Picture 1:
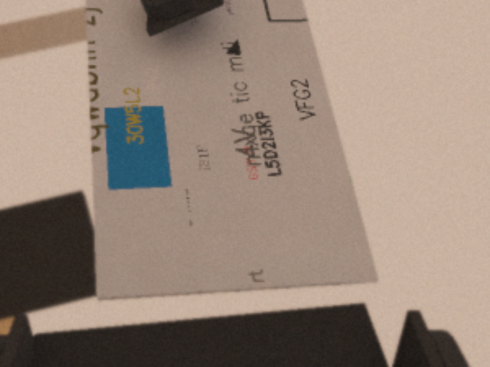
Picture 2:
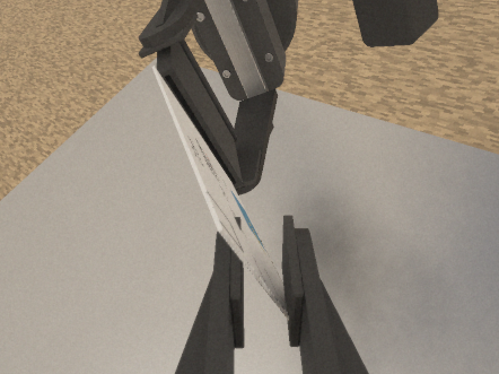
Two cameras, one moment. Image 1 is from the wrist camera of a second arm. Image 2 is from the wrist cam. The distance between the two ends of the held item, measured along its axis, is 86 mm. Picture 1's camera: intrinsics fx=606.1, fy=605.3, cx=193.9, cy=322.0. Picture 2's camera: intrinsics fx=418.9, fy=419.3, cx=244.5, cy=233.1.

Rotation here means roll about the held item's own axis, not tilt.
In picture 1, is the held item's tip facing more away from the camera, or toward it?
toward
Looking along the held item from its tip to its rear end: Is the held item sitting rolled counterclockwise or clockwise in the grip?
clockwise
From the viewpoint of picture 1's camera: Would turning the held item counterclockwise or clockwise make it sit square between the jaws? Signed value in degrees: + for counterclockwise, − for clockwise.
+25
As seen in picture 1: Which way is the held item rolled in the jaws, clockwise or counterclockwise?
clockwise
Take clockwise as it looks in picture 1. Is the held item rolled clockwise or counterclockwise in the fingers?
clockwise
